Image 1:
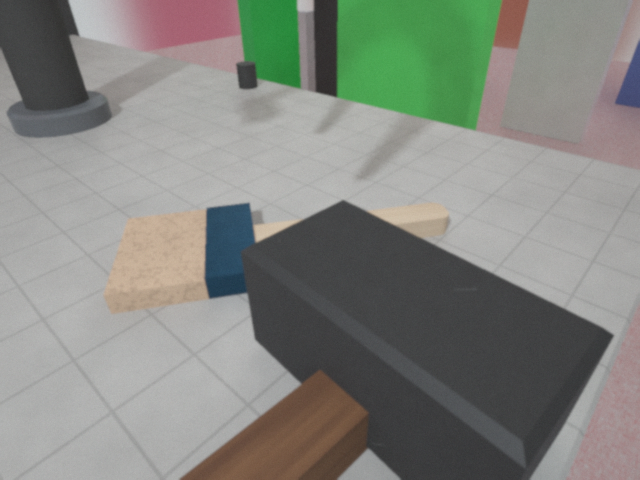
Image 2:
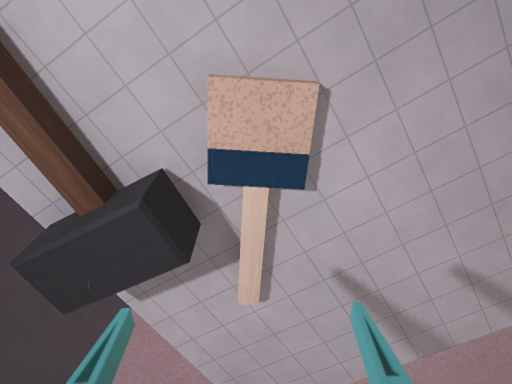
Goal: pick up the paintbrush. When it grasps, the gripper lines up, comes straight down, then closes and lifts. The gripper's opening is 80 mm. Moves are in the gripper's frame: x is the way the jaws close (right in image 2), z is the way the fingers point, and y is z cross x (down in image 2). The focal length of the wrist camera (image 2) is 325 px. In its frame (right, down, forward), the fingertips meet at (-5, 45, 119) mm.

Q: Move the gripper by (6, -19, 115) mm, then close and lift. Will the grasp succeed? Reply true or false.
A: false

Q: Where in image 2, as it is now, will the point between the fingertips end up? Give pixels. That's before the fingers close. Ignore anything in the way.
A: (256, 154)

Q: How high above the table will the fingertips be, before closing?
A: 15 mm
